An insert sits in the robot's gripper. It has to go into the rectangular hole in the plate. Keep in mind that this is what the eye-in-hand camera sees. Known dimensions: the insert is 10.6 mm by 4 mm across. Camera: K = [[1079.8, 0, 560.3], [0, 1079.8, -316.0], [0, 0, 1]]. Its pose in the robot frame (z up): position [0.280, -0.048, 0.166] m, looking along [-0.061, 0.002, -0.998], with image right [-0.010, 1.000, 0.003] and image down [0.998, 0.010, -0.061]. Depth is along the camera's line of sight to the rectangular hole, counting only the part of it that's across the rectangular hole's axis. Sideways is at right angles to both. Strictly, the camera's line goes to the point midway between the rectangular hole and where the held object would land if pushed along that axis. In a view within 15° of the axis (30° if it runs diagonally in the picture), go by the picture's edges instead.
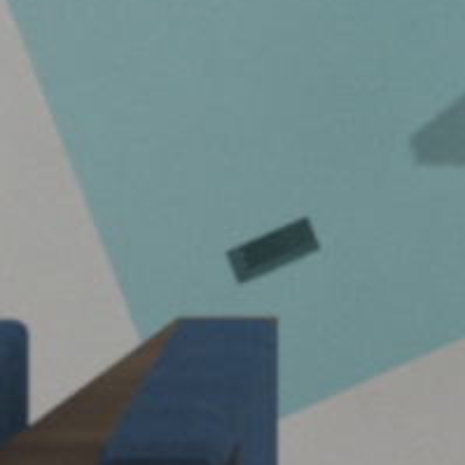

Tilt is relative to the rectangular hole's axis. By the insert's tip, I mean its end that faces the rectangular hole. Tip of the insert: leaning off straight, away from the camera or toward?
Away
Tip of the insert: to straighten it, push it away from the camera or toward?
Toward
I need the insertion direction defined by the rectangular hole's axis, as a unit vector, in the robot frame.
[0.00, 0.00, -1.00]
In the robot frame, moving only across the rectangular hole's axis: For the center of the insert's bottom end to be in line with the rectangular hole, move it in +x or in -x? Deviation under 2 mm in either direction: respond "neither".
neither
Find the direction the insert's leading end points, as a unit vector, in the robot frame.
[0.26, -0.01, -0.97]
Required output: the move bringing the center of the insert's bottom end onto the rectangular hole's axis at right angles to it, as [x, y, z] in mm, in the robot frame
[0.4, -0.6, 0.0]
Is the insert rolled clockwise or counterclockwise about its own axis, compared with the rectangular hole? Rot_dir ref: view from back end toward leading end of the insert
Clockwise
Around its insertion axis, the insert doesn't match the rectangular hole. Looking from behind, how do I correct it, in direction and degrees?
Counter-clockwise by 23°
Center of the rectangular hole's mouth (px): (273, 251)
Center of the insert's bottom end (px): (227, 337)
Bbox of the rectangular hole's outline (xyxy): [225, 216, 320, 285]
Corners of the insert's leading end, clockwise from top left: (179, 316), (279, 315), (276, 359), (174, 359)
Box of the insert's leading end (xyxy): [174, 315, 279, 359]
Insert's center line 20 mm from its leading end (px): (164, 395)
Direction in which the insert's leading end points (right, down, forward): [-0.01, 0.32, 0.95]
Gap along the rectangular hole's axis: 20.5 mm
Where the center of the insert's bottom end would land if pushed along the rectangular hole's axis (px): (277, 248)
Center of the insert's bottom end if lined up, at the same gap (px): (221, 341)
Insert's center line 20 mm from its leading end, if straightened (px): (157, 462)
